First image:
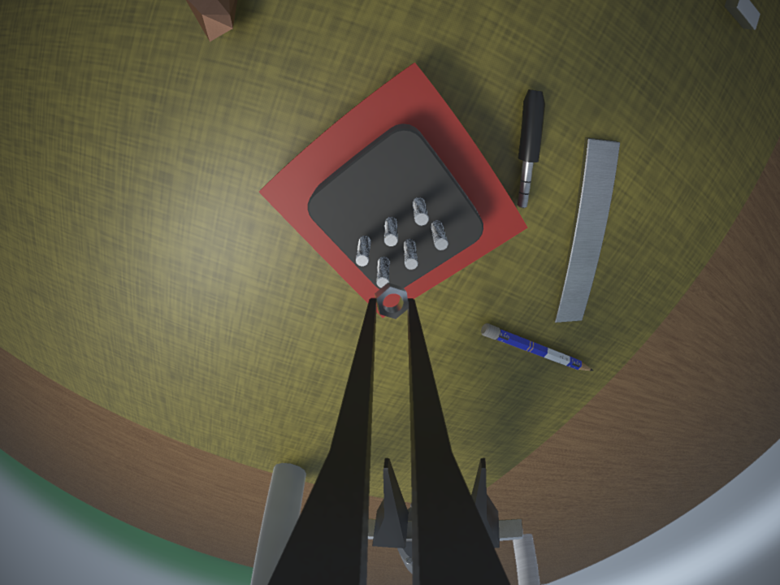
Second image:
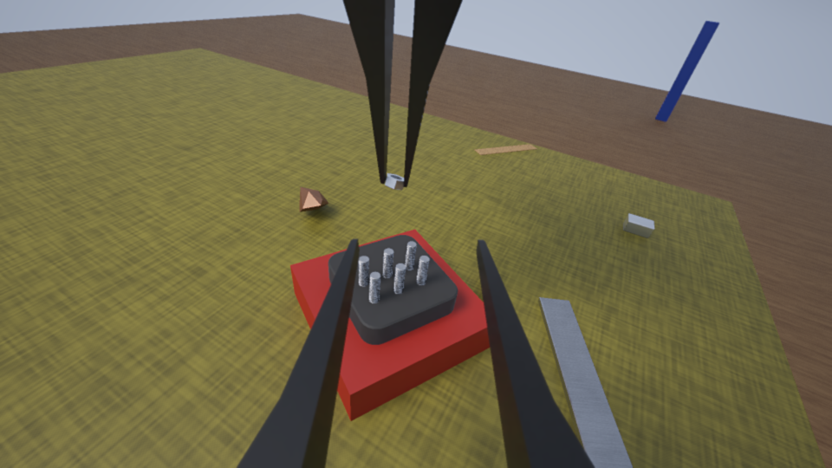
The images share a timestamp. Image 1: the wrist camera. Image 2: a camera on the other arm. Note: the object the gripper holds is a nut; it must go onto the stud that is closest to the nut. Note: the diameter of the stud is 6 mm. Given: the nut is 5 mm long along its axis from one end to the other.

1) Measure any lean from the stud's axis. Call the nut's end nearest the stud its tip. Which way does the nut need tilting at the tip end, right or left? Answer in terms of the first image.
Right

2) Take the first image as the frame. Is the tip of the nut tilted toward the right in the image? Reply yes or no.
no

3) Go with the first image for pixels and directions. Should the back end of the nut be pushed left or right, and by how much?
Left, 10°

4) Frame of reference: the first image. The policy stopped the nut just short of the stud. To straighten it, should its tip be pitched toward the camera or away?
Its tip should be pitched toward the camera.

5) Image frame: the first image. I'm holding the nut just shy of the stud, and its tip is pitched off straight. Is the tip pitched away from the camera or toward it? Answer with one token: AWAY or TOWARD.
AWAY

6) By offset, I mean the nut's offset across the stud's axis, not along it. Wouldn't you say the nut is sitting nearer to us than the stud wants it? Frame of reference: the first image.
Yes
